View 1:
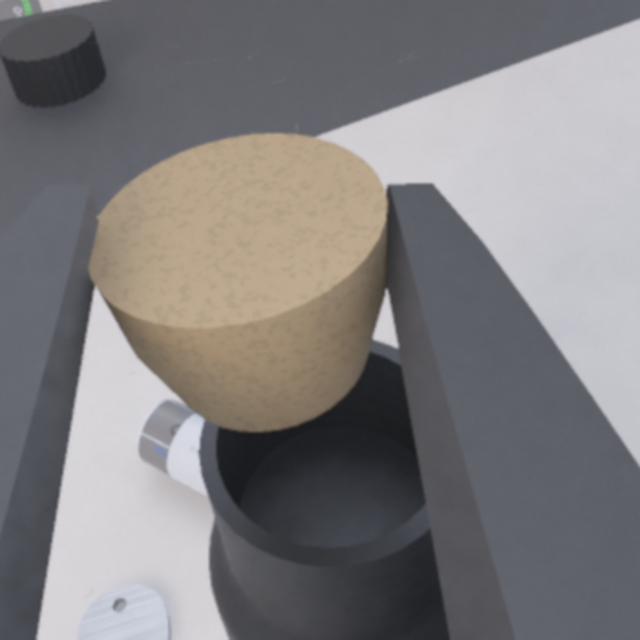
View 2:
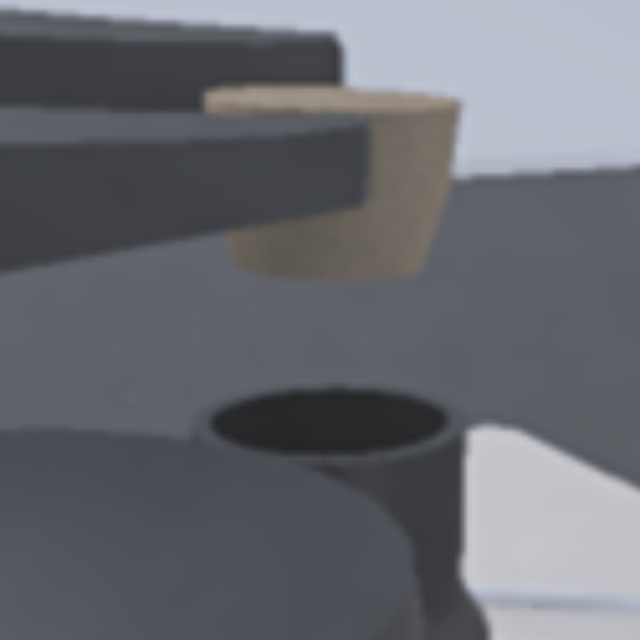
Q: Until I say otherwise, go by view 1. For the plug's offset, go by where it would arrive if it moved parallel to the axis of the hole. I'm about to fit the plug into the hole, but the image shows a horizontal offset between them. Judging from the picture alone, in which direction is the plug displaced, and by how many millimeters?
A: Left, 6.3 mm.
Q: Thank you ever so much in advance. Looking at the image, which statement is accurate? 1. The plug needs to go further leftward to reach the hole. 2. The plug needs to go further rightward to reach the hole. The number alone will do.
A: 2
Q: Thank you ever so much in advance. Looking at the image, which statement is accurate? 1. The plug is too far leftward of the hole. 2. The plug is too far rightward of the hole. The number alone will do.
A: 1
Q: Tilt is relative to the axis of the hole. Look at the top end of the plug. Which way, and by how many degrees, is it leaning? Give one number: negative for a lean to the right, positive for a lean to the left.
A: +3°
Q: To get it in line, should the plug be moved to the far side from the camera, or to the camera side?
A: To the camera side, 0.8 mm.
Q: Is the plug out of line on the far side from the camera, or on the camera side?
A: On the far side from the camera, 0.8 mm.
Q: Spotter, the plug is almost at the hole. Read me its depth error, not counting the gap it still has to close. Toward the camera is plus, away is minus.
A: -0.8 mm
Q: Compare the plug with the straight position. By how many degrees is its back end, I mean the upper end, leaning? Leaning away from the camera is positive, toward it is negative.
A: +3°
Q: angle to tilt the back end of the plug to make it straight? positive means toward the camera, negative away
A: +3°
